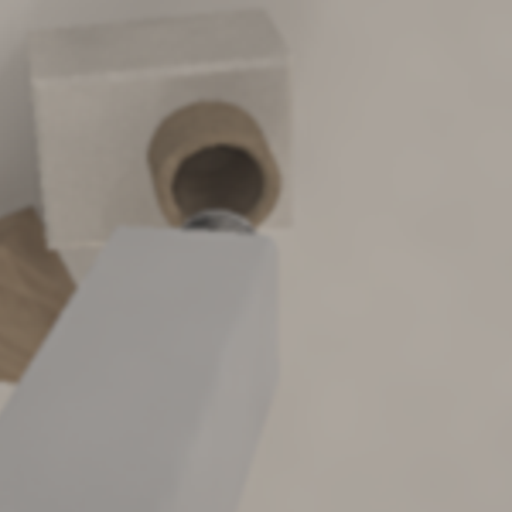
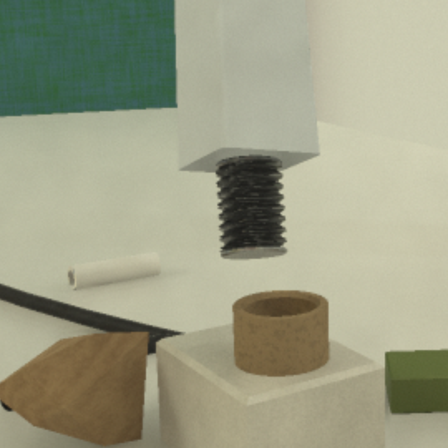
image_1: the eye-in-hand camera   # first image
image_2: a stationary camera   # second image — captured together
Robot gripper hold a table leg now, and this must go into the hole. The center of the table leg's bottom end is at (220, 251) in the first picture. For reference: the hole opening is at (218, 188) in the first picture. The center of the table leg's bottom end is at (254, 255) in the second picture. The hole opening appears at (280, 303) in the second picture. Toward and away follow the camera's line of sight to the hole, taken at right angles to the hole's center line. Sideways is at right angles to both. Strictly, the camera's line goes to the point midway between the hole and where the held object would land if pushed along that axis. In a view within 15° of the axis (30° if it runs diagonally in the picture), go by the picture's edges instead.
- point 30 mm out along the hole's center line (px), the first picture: (251, 278)
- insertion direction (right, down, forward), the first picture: [0.00, -0.40, 0.91]
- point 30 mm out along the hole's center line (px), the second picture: (277, 178)
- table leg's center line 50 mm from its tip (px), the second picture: (241, 47)
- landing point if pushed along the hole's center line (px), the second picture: (255, 306)
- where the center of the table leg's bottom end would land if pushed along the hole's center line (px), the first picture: (208, 216)
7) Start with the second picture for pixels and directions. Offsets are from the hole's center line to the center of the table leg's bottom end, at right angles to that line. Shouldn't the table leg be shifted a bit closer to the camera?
No
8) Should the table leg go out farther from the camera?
Yes
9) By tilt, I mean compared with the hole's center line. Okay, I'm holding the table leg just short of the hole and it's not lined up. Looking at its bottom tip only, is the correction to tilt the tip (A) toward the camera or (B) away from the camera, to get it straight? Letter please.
B
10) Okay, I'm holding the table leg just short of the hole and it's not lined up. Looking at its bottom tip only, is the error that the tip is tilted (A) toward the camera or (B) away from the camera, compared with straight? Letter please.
A
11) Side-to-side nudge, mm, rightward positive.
6 mm
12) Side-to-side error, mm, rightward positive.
-6 mm
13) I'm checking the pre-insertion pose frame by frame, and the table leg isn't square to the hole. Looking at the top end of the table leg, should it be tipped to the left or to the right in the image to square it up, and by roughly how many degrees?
To the right, about 2°
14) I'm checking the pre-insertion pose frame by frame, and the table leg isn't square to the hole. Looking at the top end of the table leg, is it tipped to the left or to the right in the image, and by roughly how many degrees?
To the left, about 2°
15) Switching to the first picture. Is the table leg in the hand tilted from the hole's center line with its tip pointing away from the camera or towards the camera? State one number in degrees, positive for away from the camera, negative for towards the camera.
14
